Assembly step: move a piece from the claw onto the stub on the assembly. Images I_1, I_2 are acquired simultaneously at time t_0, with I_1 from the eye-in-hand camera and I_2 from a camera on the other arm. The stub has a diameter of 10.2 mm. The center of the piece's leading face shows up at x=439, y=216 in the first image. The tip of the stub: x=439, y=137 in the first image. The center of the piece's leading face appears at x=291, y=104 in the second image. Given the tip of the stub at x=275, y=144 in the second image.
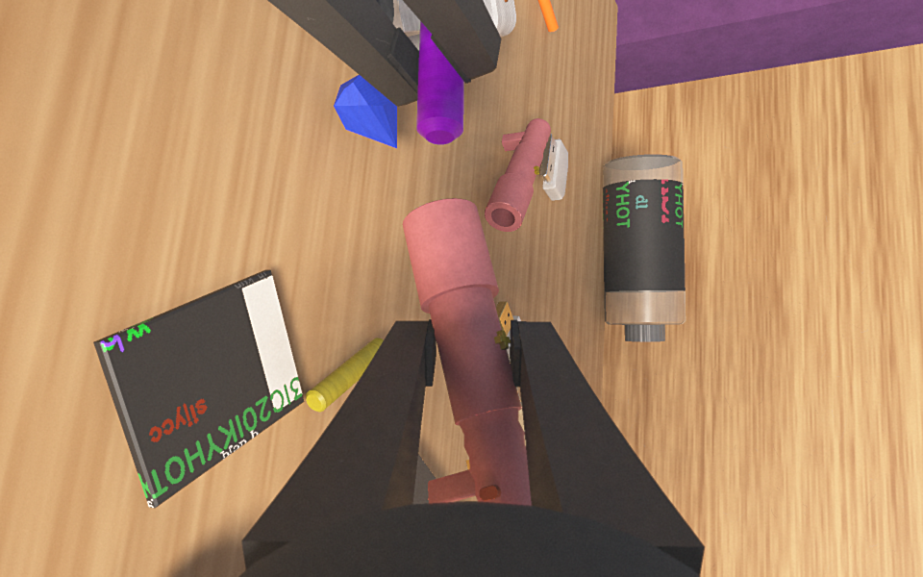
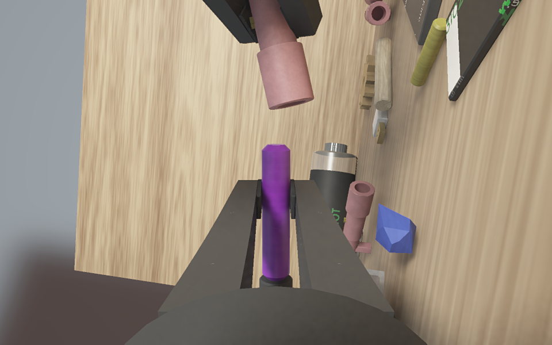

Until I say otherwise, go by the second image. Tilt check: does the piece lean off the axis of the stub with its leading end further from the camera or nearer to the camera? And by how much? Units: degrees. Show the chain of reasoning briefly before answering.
If it were straight, the piece would be seen about 91° from end-on
It's seen about 96° from end-on
Its rear end leans 96 - 91 = 5° further from the camera, so its leading end points nearer to the camera
So: Nearer, 5°

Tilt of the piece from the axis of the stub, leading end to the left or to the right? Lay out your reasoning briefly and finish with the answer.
Leading end at x=291, y=104
30 mm back along its center line: x=273, y=23
If it were straight, that would be at x=292, y=19
The difference has a component of 18.5 px to the left
At about 2.77 px/mm, that's 18.5 / 2.77 = 6.7 mm
Its rear end leans asin(6.7 / 30) = 13° that way, so its leading end points to the right
So: Right

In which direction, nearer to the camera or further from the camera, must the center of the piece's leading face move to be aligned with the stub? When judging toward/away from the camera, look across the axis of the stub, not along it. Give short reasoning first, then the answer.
The second image: leading end at x=291, y=104, stub at x=275, y=144
The first image: leading end at x=439, y=216, stub at x=439, y=137
Let g be the gap along the axis, d the offset away from the second image's camera, and s the offset to the right in the second image
s ≈ 5.6 mm
In the second image it looks 14.8 mm out along the axis: 1.0 g + 0.08 d = 14.8
In the first image it looks 0.4 mm across the axis (right is positive): 0.58 d - 0.82 s = 0.4
Solving: g = 14.1 mm, d = 8.6 mm
So: Nearer
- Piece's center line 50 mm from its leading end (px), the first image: x=493, y=436
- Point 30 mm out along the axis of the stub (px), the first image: x=436, y=269
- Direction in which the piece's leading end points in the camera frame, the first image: [-0.23, -0.92, 0.32]
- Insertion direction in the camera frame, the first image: [0.01, -0.96, 0.29]
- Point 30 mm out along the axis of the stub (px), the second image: x=275, y=56
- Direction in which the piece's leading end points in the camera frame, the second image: [0.22, 0.97, 0.05]
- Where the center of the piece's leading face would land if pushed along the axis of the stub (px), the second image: x=291, y=142
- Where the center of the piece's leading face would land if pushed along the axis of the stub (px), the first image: x=441, y=160

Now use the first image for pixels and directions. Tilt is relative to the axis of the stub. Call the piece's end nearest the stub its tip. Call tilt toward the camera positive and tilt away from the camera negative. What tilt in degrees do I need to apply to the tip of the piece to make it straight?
+3°
